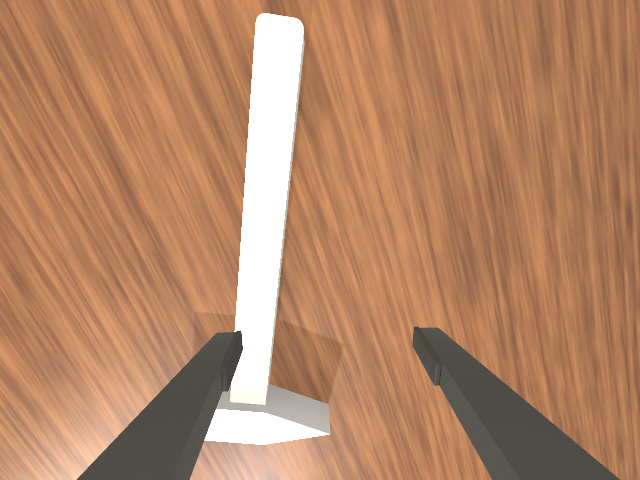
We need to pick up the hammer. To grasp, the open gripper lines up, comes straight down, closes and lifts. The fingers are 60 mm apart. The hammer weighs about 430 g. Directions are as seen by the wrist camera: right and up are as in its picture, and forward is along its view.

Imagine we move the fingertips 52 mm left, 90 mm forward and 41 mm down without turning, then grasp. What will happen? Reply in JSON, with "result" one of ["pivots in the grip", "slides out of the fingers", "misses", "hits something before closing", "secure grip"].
{"result": "secure grip"}
